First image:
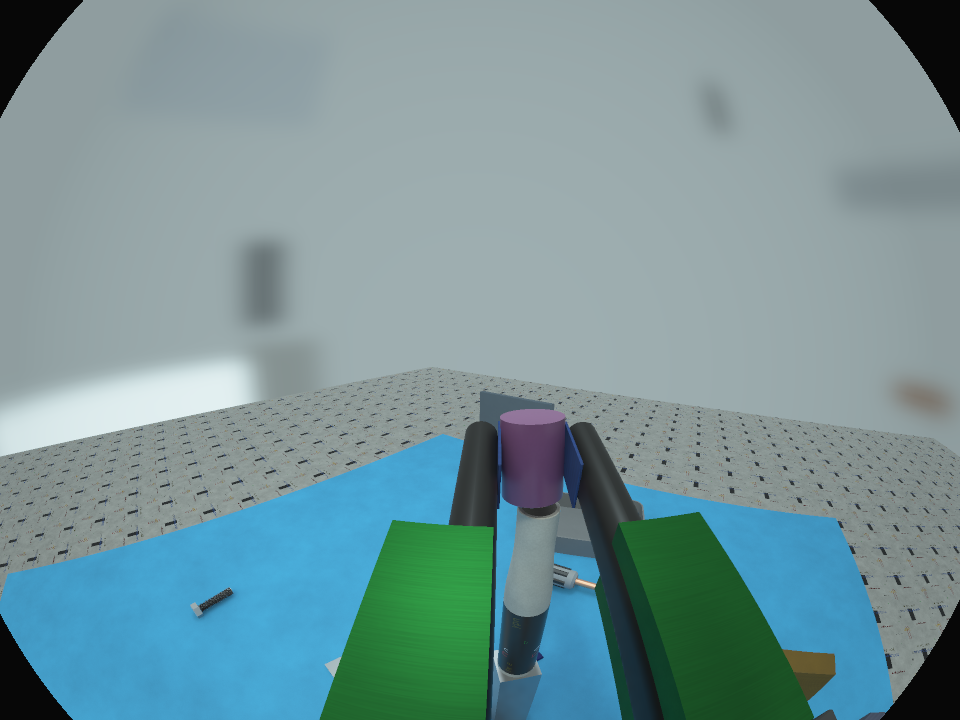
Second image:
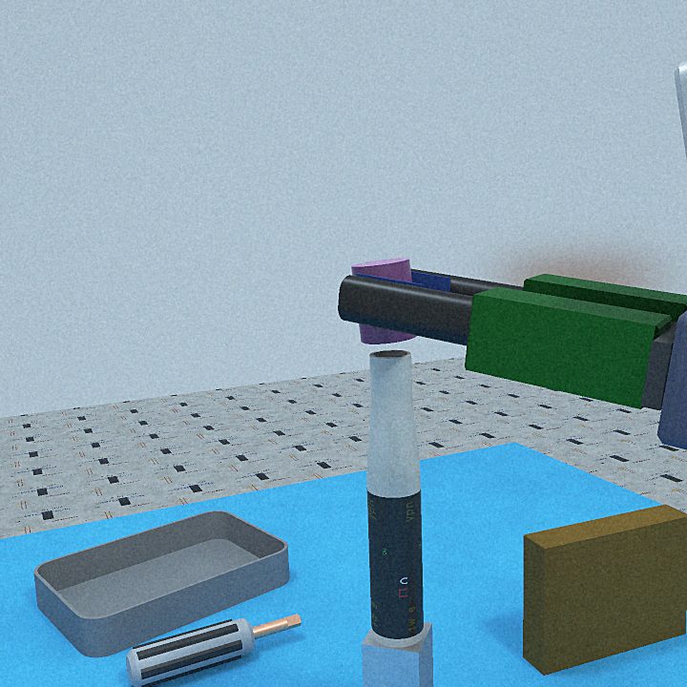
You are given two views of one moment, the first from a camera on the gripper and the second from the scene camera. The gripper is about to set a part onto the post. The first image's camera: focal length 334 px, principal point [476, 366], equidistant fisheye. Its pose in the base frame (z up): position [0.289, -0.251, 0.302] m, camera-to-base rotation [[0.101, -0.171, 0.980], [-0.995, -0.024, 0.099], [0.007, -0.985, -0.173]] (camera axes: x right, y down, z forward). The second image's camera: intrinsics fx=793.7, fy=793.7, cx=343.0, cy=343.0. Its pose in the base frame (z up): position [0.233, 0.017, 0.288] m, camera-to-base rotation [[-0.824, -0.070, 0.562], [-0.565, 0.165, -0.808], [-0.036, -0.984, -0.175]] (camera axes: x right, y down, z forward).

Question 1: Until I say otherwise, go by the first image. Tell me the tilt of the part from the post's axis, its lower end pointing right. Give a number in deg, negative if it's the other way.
4
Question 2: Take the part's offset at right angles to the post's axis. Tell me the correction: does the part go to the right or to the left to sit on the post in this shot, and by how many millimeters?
To the right, 3.2 millimeters
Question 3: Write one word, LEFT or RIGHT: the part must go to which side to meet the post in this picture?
RIGHT
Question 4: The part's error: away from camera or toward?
Toward the camera.
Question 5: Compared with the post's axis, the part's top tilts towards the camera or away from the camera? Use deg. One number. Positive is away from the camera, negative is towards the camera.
4
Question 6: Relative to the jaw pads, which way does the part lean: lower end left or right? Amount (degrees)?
Right, 3 degrees
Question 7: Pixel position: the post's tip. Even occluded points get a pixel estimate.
[539, 506]
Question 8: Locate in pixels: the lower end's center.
[532, 493]
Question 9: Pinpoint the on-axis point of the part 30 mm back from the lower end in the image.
[532, 421]
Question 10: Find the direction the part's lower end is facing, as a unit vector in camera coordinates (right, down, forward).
[0.04, 1.00, 0.09]
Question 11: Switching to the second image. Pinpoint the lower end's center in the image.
[389, 338]
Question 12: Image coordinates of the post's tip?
[390, 353]
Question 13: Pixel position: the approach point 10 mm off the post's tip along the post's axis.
[389, 330]
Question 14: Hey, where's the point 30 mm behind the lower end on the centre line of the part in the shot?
[380, 266]
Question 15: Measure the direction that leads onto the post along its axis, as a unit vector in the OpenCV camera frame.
[0.04, 0.98, 0.18]
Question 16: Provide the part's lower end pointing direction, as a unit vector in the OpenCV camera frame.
[0.13, 0.98, 0.17]
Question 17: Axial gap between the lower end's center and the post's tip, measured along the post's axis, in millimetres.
7.3 mm
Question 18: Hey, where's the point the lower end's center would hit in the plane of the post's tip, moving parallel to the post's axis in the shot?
[390, 355]
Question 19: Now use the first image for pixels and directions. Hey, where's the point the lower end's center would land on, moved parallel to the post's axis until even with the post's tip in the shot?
[530, 508]
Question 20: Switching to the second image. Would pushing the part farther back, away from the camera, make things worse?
No
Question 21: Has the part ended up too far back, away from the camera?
No
